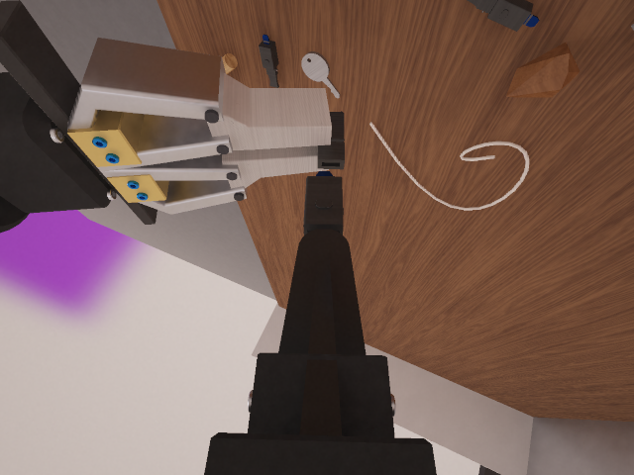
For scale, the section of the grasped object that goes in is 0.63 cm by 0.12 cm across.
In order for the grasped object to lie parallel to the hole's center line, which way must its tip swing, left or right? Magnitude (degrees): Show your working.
Tip at (324,172)
20 mm back along its center line: (323,211)
If it were straight, that would be at (323,216)
The difference has a component of 0.2 px right
At about 2.83 px/mm, that's 0.2 / 2.83 = 0.1 mm
Its rear end leans asin(0.1 / 20) = 0° that way
Answer: 0°

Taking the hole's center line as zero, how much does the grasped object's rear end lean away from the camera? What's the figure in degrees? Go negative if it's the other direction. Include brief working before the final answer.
Tip at (324,172)
20 mm back along its center line: (323,211)
If it were straight, that would be at (323,216)
The difference has a component of 3.9 px closer to the camera
At about 1.51 px/mm, that's 3.9 / 1.51 = 2.6 mm
Its rear end leans asin(2.6 / 20) = 7° that way, so its tip points farther from the camera
Answer: -7
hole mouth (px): (330,164)
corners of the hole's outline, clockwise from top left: (321,162), (340,163), (339,166), (321,166)
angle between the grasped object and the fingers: 0°
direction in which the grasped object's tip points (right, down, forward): [0.03, -0.81, 0.58]
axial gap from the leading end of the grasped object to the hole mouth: 3.7 mm
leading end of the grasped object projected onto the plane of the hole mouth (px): (324,164)
